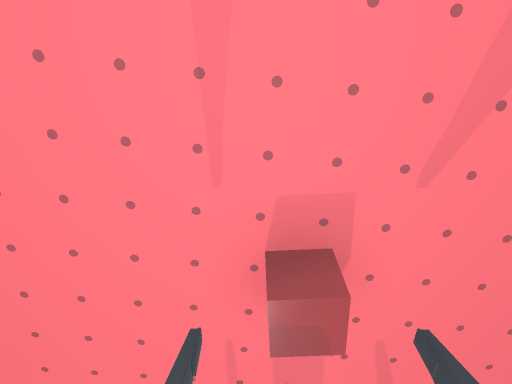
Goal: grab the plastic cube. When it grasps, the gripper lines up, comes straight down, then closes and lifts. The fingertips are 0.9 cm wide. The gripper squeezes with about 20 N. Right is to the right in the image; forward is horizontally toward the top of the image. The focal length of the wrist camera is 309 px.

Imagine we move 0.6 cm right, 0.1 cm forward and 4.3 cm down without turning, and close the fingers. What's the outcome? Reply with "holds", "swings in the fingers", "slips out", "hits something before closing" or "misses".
holds

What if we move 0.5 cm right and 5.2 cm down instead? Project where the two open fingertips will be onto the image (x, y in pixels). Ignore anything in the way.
(224, 261) and (383, 262)
